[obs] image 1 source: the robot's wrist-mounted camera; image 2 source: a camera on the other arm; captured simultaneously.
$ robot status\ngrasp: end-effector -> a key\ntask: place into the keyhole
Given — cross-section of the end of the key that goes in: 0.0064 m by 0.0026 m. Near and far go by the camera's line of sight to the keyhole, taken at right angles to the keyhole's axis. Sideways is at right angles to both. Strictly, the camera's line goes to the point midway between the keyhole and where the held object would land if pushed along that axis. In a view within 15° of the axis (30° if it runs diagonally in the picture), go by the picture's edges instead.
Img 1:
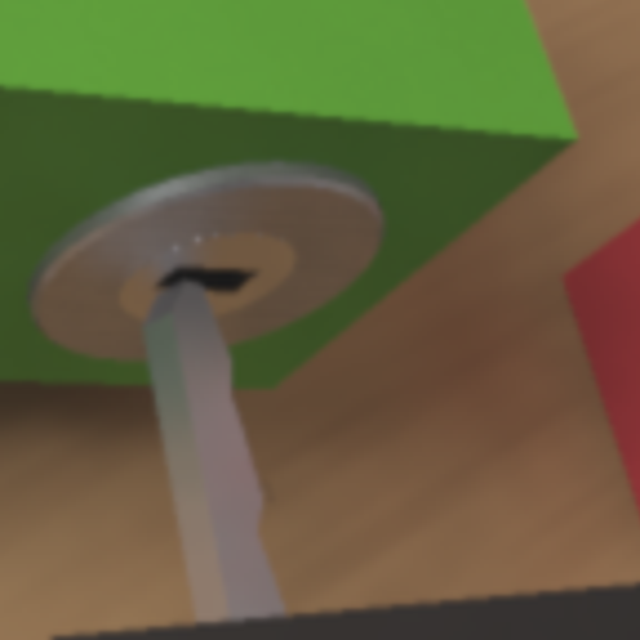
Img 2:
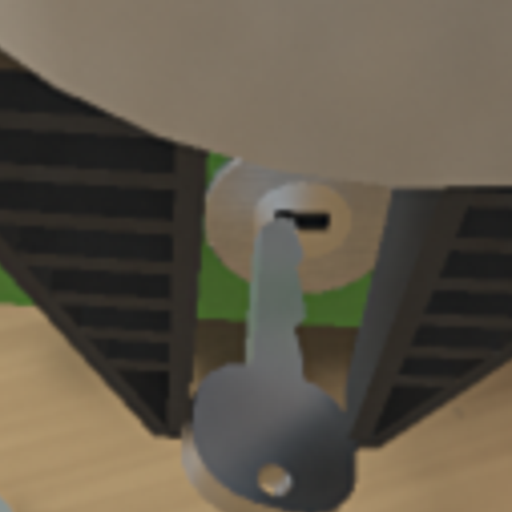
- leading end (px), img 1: [179, 290]
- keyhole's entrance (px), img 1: [206, 279]
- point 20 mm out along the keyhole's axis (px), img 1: [278, 538]
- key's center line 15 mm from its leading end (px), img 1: [218, 489]
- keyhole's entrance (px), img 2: [302, 220]
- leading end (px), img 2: [282, 225]
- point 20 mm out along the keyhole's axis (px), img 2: [303, 328]
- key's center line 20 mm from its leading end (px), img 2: [276, 341]
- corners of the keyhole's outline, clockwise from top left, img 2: [275, 209], [331, 212], [328, 232], [273, 229]
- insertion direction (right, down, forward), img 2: [0.10, -0.55, 0.83]
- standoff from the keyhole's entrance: 1.0 mm
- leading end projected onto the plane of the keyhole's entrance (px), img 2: [282, 220]
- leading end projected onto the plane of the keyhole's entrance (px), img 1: [176, 278]

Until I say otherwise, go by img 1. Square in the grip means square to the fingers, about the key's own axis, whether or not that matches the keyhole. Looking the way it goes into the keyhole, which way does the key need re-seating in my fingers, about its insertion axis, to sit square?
Counterclockwise

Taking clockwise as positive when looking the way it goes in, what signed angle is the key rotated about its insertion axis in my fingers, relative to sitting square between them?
18.3°

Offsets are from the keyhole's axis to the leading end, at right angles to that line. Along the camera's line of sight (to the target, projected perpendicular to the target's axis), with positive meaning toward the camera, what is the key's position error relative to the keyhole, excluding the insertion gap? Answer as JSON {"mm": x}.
{"mm": 1.4}

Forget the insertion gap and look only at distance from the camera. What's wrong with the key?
Too close to the camera.

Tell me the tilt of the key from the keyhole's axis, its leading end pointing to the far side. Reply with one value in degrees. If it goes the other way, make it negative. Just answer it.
-2.0

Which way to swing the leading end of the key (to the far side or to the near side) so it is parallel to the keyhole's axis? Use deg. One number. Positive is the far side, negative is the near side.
2.0

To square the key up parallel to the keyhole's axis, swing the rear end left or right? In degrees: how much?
3.7° right

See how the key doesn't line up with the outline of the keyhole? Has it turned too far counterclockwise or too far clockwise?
clockwise

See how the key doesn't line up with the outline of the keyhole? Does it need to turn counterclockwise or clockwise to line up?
counterclockwise
